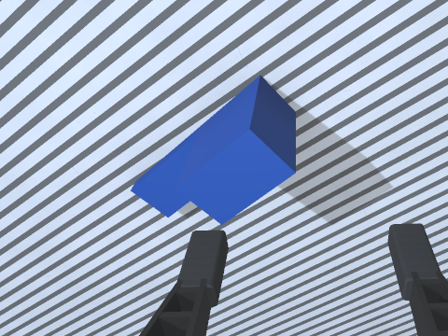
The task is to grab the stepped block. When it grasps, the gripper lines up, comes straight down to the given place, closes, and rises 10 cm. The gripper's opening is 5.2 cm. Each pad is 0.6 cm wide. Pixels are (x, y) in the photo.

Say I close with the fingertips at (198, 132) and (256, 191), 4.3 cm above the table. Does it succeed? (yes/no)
yes
